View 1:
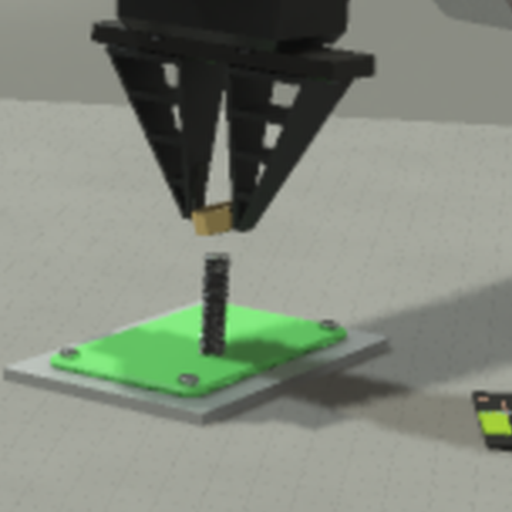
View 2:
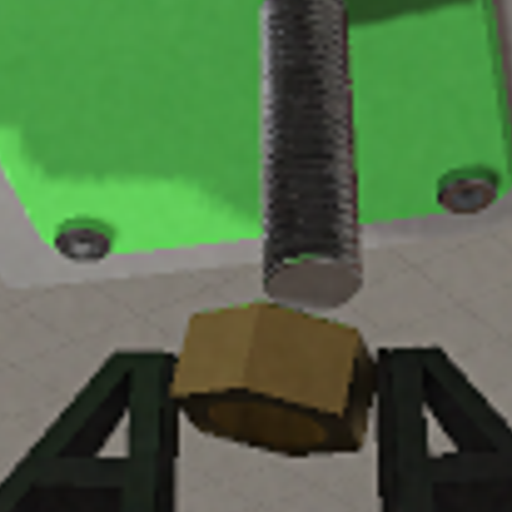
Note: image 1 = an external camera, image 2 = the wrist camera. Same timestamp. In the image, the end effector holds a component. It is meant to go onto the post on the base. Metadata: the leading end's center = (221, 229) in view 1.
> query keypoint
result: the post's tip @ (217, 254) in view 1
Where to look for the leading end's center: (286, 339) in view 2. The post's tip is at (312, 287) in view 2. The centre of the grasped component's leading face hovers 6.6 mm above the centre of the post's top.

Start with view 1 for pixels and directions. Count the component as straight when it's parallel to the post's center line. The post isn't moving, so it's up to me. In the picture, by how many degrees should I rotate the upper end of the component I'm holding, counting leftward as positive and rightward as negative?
-15°

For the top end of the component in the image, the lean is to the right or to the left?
left

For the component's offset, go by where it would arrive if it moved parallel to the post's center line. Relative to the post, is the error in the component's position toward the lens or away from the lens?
Away from the lens

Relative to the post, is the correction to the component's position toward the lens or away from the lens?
Toward the lens

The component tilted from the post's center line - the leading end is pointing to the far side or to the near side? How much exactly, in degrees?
near side, 2 degrees

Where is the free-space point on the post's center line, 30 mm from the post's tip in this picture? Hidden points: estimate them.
(223, 152)

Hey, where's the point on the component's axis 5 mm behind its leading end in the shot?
(217, 212)

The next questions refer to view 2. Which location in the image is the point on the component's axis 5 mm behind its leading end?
(272, 401)

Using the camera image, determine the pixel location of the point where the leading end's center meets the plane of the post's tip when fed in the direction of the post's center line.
(285, 265)

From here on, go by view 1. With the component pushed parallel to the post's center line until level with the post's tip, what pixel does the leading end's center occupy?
(219, 251)
